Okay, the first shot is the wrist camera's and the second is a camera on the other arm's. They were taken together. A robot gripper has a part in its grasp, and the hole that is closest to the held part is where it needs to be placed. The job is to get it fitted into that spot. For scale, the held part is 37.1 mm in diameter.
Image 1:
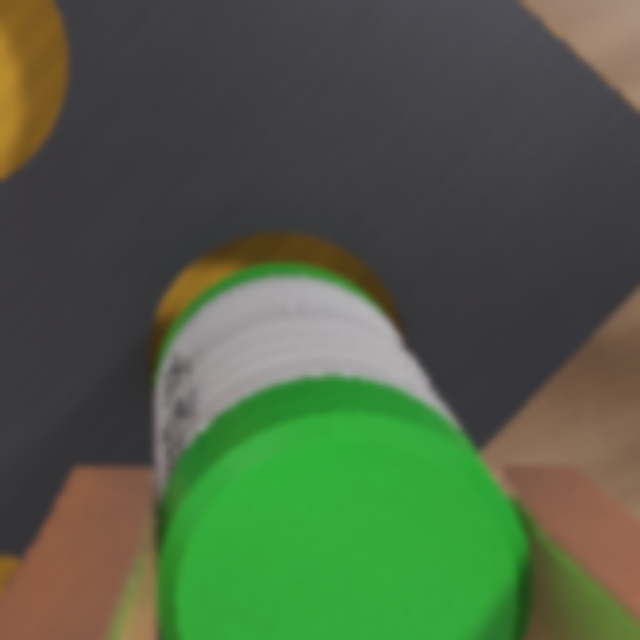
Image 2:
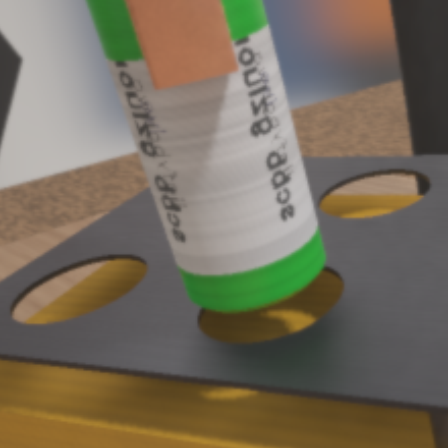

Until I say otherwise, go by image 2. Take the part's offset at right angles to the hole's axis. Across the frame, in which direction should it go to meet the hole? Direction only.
right
